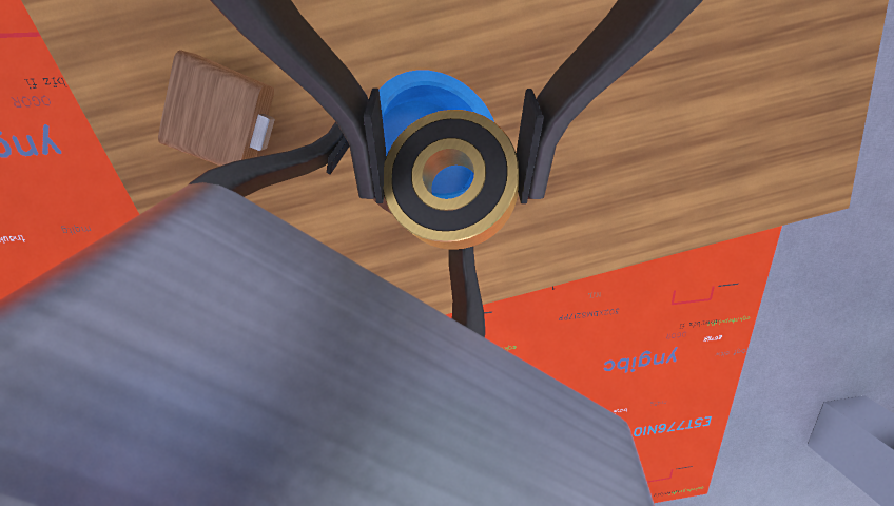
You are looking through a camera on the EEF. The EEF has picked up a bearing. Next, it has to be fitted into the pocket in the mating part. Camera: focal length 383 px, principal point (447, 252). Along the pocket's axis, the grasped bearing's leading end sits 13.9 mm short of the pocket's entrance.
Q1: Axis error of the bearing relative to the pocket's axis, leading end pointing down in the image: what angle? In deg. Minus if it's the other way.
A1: +1.1
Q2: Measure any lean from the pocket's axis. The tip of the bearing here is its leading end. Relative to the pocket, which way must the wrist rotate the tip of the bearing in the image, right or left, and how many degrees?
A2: Left, 31.6 degrees
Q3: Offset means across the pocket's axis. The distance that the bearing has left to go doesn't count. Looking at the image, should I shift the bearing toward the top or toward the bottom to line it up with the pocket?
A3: Shift it toward the top of the image.
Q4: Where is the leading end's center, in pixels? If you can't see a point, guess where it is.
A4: (454, 187)
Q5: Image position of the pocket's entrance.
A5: (437, 137)
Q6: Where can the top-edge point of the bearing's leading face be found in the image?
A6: (454, 129)
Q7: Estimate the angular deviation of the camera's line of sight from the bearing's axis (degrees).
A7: 20.8
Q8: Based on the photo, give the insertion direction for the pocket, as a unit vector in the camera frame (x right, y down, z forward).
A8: [-0.37, 0.13, 0.92]
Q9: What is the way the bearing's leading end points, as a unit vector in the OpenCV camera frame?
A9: [0.18, 0.16, 0.97]
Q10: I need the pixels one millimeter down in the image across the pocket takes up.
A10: 2.7
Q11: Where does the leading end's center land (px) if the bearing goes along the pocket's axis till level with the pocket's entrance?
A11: (439, 199)
